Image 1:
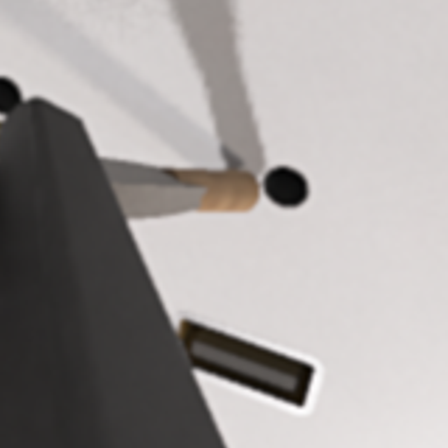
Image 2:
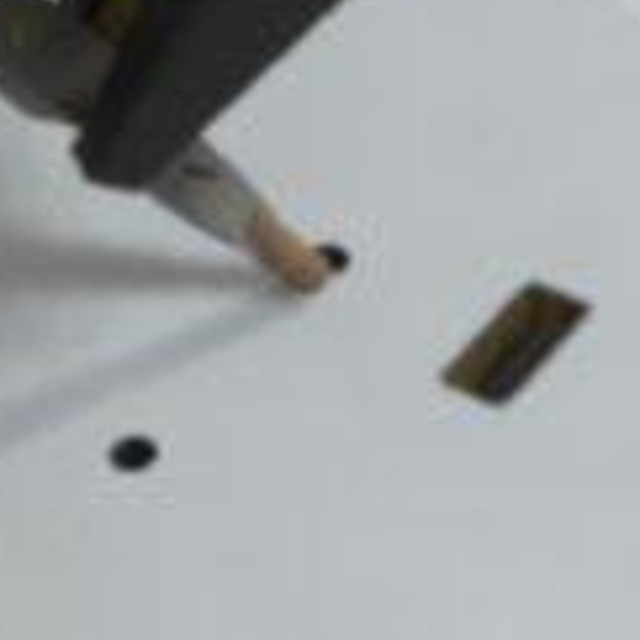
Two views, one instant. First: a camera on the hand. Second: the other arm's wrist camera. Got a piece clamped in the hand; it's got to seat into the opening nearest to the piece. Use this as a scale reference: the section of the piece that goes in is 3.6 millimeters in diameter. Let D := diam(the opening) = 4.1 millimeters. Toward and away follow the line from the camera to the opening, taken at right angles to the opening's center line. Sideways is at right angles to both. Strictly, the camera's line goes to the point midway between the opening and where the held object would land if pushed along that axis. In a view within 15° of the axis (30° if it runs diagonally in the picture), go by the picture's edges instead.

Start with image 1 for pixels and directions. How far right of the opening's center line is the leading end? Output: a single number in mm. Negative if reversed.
-2.7
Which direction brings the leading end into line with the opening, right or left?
right
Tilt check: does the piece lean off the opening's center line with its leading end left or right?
right
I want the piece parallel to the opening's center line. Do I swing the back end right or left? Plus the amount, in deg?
right, 31°
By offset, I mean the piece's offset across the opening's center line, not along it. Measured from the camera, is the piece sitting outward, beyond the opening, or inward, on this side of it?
Outward
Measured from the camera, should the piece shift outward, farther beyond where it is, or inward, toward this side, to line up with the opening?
Inward
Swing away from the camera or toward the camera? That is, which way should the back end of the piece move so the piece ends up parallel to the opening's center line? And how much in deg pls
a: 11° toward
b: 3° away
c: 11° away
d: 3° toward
c
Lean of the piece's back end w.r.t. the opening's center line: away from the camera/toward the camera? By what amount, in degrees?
toward, 11°
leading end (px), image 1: (244, 191)
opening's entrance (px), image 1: (285, 187)
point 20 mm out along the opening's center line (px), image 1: (210, 307)
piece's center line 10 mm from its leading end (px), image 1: (167, 189)
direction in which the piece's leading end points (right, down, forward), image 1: [0.75, 0.03, 0.66]
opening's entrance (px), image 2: (326, 260)
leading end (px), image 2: (313, 277)
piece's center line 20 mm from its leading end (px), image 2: (169, 162)
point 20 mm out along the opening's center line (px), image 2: (308, 78)
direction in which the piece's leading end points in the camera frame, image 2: [0.63, 0.48, 0.61]
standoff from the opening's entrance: 1.0 mm
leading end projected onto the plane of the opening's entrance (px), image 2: (314, 286)
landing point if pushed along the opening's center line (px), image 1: (248, 186)
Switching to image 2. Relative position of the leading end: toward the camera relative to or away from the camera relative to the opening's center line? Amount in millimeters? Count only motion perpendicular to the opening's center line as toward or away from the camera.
toward, 3.0 mm
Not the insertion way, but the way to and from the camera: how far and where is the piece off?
3.0 mm too close to the camera
